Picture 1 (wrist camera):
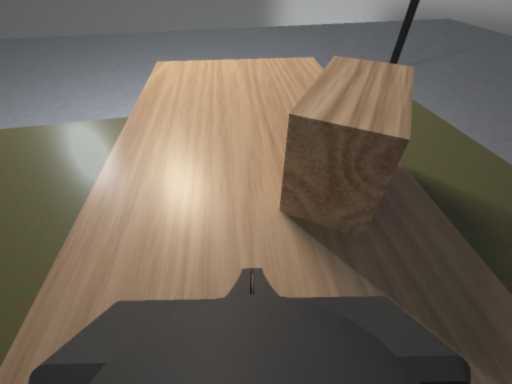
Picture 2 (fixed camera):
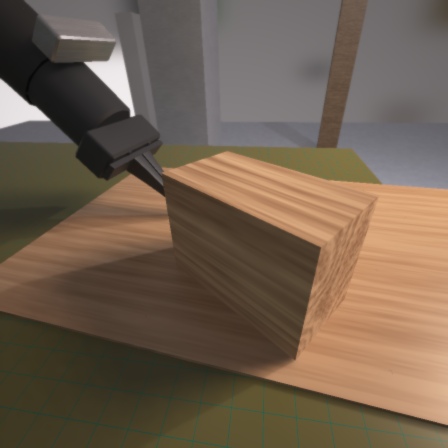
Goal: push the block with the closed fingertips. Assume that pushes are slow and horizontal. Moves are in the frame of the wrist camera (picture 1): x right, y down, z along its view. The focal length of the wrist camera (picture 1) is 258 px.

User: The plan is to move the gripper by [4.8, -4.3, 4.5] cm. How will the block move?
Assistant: It slides along with almost no turn.

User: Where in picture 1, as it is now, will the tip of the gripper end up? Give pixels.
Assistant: [312, 200]
